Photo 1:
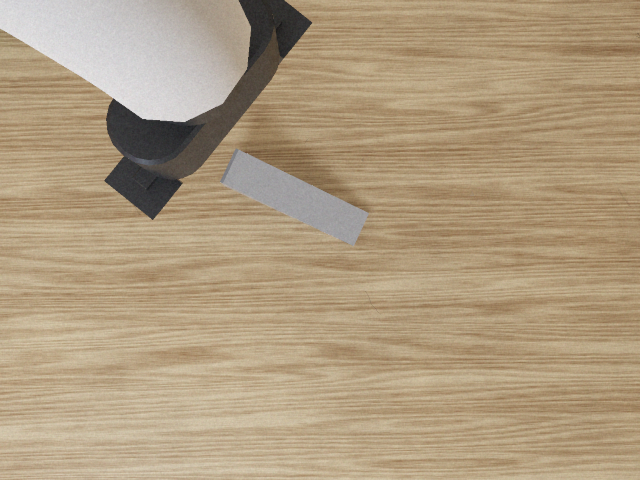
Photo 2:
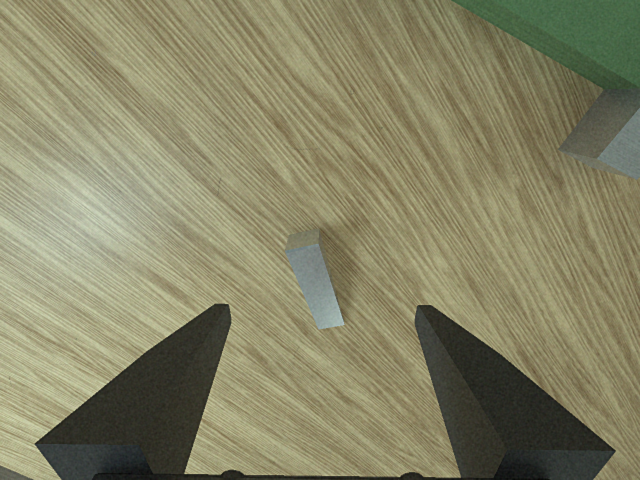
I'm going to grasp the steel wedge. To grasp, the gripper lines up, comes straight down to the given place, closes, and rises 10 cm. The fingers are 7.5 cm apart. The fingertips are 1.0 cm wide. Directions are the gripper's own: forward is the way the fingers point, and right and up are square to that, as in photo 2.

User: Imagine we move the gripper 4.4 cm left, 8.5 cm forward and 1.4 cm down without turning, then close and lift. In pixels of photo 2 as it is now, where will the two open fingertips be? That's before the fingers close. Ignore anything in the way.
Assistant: [205, 245] and [314, 245]

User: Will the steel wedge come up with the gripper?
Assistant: No

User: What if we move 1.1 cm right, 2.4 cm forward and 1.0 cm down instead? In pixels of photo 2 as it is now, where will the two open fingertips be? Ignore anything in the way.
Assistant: [269, 295] and [421, 296]

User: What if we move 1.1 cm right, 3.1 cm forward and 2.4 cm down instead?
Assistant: [272, 309] and [412, 310]
